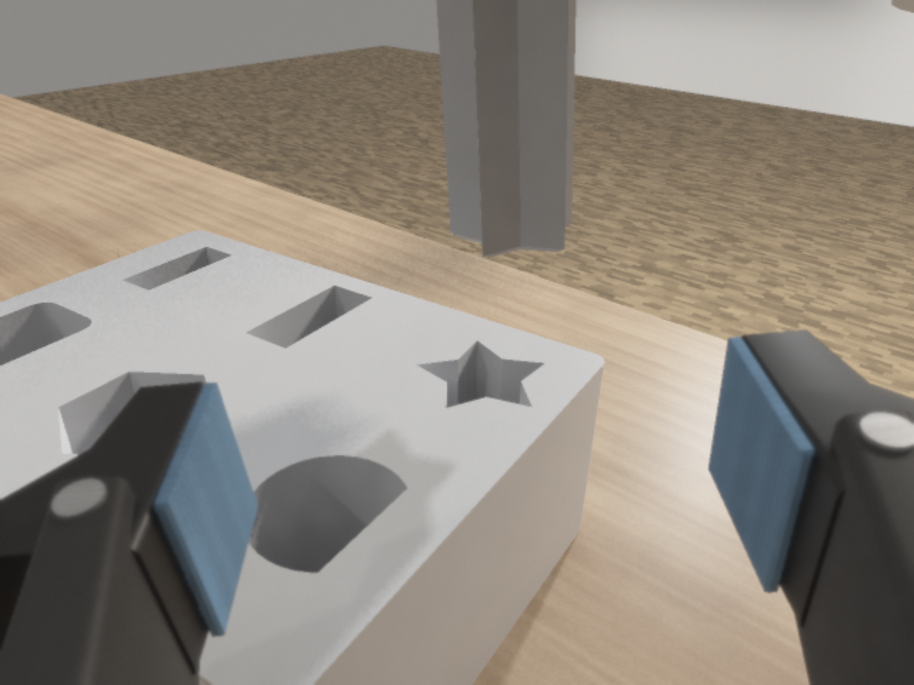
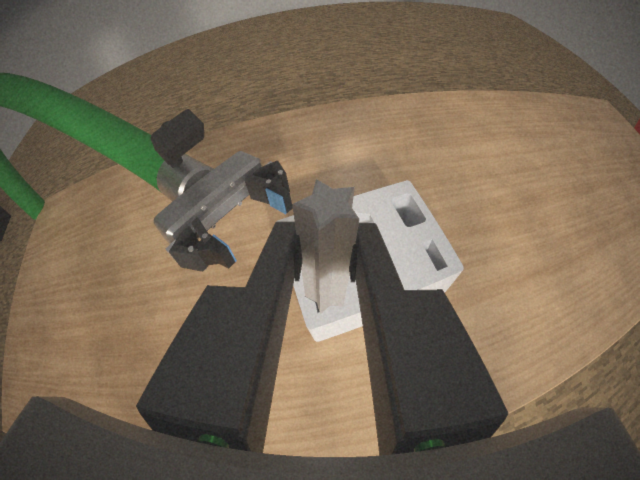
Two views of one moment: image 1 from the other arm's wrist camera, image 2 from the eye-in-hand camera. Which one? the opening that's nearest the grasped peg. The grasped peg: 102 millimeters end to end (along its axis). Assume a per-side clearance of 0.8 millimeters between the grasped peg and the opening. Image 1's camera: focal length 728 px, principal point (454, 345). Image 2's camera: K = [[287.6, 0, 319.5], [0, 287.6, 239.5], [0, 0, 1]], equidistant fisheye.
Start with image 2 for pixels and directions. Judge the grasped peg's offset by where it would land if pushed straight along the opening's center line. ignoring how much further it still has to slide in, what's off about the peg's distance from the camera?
it's too close
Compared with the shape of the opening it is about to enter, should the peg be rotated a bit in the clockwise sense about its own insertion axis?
Yes
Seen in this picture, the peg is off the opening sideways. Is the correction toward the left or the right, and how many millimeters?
Toward the left, 1.5 mm
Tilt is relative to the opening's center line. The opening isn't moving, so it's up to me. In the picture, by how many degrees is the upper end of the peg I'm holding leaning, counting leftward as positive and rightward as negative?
-5°
